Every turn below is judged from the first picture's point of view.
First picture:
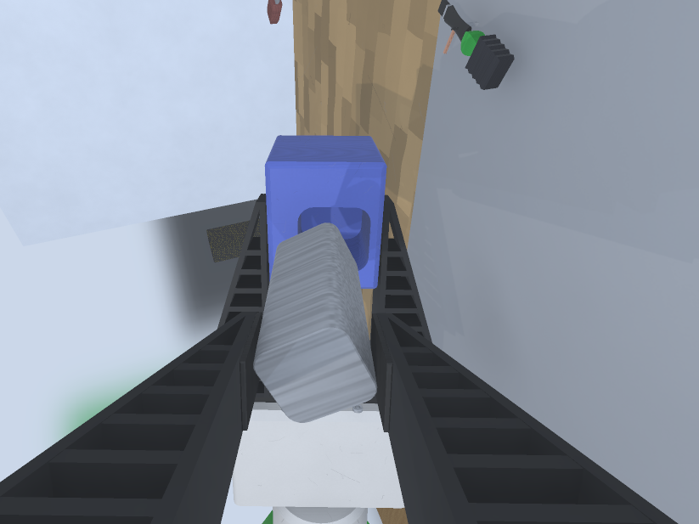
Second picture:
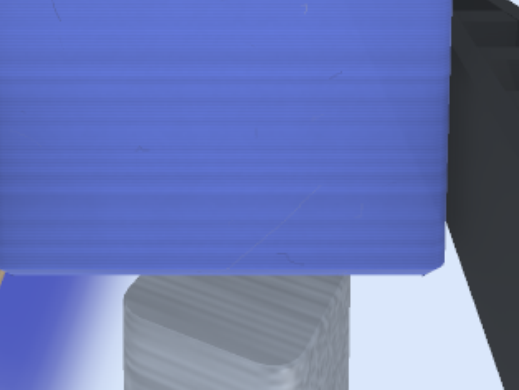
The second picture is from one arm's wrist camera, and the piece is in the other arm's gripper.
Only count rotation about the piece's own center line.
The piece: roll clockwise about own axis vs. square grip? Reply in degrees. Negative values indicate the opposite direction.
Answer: -26.9
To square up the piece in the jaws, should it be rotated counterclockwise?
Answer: no
